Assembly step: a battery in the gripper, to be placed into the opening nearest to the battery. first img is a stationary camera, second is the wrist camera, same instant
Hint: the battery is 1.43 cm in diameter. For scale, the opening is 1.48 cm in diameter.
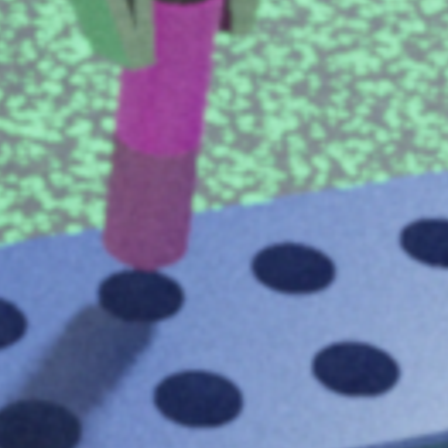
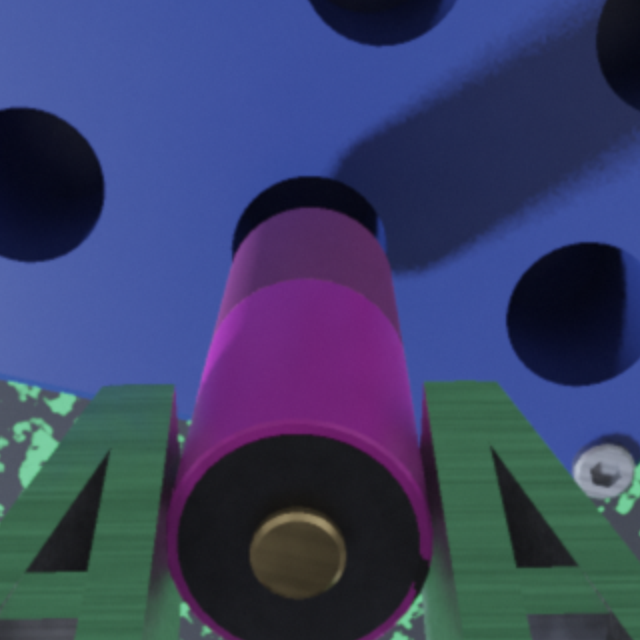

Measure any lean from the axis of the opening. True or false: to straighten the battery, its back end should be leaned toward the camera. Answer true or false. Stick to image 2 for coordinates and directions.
false
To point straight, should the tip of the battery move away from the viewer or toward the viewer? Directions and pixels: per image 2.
toward
